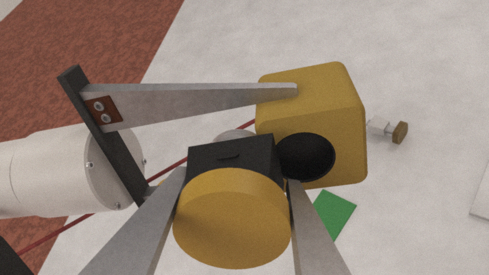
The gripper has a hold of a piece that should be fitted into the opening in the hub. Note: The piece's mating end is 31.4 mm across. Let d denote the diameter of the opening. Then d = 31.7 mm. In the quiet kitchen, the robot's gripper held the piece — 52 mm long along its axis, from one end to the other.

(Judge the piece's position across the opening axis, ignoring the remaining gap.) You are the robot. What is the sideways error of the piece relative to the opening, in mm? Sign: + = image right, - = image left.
-33.4 mm

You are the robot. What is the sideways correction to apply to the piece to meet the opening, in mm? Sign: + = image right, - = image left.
+33.4 mm

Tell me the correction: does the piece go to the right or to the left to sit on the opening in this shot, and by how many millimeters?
To the right, 33.4 millimeters

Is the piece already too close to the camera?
Yes

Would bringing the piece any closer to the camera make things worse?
Yes

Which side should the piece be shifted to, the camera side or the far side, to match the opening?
The far side, 5.3 mm.
